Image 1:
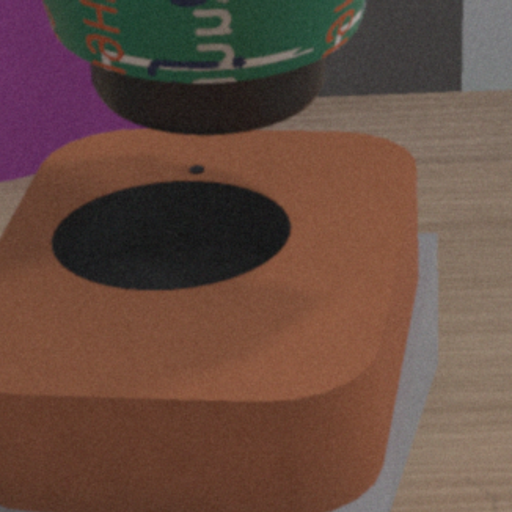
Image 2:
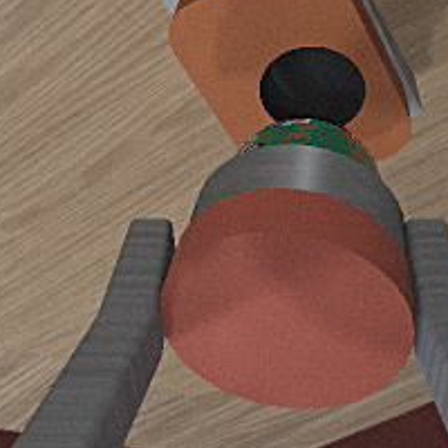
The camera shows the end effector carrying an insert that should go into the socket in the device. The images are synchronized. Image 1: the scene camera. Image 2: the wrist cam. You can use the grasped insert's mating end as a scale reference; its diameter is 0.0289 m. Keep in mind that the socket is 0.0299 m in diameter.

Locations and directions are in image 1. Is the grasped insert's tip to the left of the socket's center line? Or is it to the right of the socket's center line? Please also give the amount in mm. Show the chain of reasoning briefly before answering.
Leading end at (209, 81), socket at (171, 233)
Gap along the axis ≈ 16.6 mm
Pushed straight in, it lands at (220, 204)
Its miss has a component of 51.1 px right
Scale that way ≈ 7.95 px/mm
Offset = 51.1 / 7.95 = 6.4 mm
Answer: Right, 6.4 mm
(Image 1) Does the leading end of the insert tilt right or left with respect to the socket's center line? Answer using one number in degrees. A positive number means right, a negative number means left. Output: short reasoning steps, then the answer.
Leading end at (209, 81)
10 mm back along its center line: (206, 4)
If it were straight, that would be at (203, 1)
The difference has a component of 2.8 px right
At about 8.38 px/mm, that's 2.8 / 8.38 = 0.3 mm
Its tail end leans asin(0.3 / 10) = 2° that way, so its leading end points left
Answer: -2
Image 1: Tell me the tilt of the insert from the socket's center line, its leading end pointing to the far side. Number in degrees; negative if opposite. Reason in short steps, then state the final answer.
Leading end at (209, 81)
10 mm back along its center line: (206, 4)
If it were straight, that would be at (203, 1)
The difference has a component of 2.4 px to the near side
At about 3.03 px/mm, that's 2.4 / 3.03 = 0.8 mm
Its tail end leans asin(0.8 / 10) = 5° that way, so its leading end points to the far side
Answer: 5
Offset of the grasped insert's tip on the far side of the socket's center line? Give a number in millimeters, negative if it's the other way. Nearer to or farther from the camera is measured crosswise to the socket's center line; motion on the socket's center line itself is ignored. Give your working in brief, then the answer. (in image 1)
Image 1: leading end at (209, 81), socket at (171, 233)
Image 2: leading end at (309, 156), socket at (312, 91)
Let g be the gap along the axis, d the offset away from image 1's camera, and s the offset to the right in image 1
s ≈ 6.4 mm
In image 1 it looks 17.9 mm out along the axis: 0.89 g + 0.45 d - 0.01 s = 17.9
In image 2 it looks -0.7 mm across the axis (right is positive): 0.63 d - 0.78 s = -0.7
Solving: g = 16.7 mm, d = 6.8 mm
Answer: 6.8
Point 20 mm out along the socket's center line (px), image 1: (156, 80)
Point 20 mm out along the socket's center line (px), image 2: (311, 136)
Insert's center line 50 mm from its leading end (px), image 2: (287, 308)
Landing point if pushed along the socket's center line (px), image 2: (309, 118)
